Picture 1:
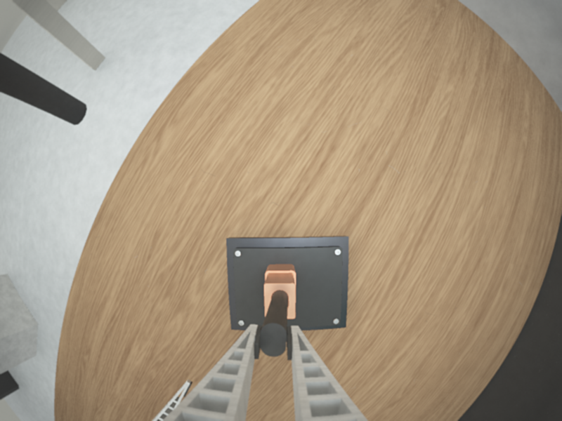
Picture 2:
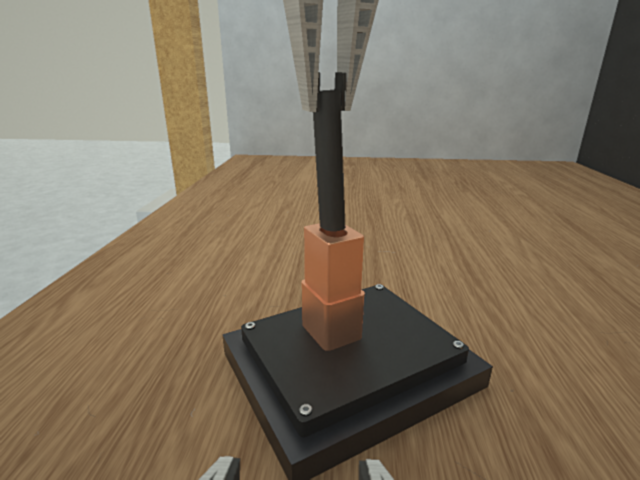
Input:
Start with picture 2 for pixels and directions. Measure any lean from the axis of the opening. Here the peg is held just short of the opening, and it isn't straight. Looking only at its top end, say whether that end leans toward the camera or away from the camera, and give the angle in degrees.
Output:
Away from the camera, 3°
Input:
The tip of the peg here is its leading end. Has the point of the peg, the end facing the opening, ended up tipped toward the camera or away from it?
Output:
Toward the camera
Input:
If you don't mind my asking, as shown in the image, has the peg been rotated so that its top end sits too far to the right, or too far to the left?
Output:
Its top end sits 4° too far to the left.
